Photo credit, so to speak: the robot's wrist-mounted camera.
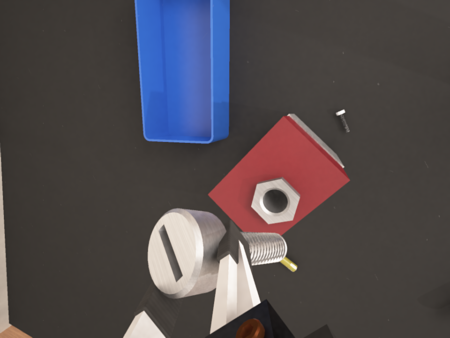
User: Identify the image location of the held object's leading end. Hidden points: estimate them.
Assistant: [274, 247]

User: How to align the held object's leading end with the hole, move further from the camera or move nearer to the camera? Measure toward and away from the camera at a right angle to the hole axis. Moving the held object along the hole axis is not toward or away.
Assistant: nearer

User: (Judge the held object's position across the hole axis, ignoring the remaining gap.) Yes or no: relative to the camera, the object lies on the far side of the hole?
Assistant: Yes

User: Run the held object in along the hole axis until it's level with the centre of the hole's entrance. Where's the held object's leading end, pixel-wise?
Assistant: [280, 227]

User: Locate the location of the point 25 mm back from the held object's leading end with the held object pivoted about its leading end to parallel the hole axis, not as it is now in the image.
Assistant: [269, 267]

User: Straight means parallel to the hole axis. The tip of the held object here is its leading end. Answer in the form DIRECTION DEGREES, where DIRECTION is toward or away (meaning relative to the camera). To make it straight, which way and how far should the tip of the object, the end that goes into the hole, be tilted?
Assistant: toward 16

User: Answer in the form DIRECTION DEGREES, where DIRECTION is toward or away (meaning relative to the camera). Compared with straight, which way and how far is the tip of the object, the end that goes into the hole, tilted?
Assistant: away 16

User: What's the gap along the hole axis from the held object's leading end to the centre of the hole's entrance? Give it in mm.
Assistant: 34.4 mm

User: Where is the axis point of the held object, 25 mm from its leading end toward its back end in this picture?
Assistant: [254, 248]

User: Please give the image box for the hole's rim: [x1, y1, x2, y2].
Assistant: [262, 190, 287, 214]

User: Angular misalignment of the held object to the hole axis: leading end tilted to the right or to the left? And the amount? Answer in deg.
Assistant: 29 deg right

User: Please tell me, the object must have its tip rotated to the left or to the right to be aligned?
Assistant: To the left.
